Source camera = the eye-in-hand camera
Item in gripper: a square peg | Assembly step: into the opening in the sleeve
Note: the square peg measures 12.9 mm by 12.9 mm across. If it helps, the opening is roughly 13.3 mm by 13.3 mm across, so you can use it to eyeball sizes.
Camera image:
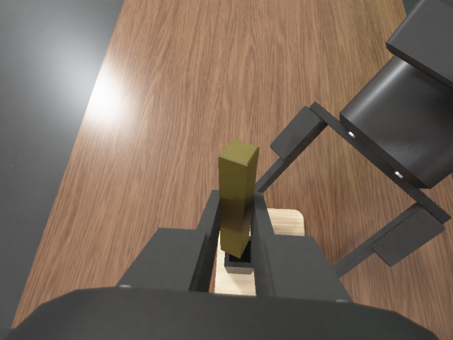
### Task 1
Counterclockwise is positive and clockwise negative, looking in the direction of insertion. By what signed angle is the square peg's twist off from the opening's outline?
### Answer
-22°
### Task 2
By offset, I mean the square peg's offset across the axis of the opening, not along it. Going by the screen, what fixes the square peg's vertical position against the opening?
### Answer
Bring it lower
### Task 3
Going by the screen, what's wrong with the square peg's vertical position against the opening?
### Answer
It's high
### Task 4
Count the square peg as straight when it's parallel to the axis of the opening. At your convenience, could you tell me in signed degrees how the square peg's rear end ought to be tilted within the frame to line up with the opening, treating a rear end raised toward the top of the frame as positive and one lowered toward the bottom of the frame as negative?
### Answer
-21°
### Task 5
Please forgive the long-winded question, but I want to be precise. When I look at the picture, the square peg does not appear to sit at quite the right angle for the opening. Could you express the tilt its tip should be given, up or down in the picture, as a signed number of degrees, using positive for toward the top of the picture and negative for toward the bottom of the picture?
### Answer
+21°
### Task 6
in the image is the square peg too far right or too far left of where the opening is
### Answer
too far left
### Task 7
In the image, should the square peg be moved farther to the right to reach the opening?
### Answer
Yes
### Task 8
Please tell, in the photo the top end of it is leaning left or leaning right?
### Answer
right
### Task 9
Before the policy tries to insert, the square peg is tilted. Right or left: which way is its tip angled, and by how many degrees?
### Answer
Left, 2 degrees
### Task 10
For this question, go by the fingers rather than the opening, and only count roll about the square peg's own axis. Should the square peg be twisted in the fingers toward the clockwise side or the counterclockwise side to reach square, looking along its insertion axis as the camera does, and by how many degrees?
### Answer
the counterclockwise side, 22 degrees
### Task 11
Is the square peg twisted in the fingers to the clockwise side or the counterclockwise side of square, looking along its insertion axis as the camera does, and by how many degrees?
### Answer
the clockwise side, 22 degrees
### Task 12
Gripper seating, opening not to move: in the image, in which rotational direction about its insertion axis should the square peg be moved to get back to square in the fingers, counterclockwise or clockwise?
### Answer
Counterclockwise
